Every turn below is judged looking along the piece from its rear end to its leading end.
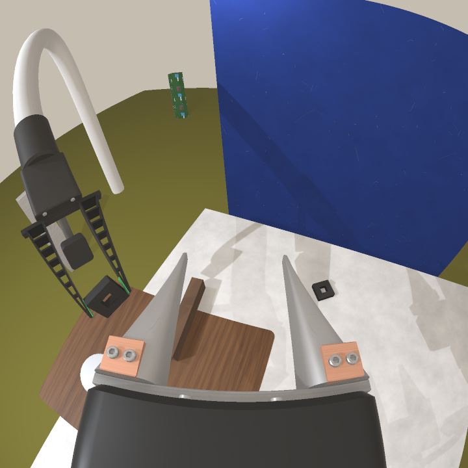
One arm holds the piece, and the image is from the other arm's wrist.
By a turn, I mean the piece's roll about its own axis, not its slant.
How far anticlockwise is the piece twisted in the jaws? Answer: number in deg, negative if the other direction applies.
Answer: -18
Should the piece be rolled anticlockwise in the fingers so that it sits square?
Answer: Yes
